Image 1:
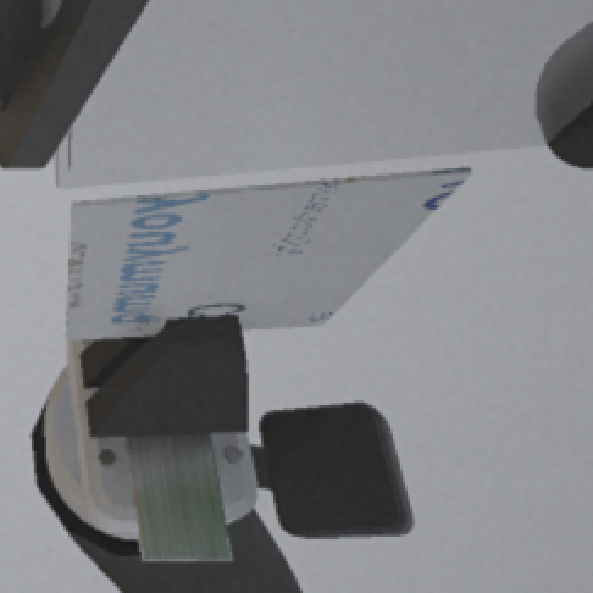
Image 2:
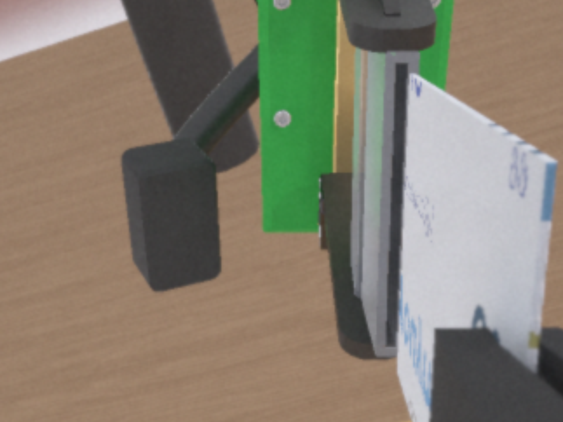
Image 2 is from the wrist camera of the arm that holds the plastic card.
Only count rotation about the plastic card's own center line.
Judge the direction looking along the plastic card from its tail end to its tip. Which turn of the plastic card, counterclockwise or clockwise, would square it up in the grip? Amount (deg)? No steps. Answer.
0°

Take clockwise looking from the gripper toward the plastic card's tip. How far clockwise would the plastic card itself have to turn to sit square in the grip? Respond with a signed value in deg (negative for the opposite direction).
0
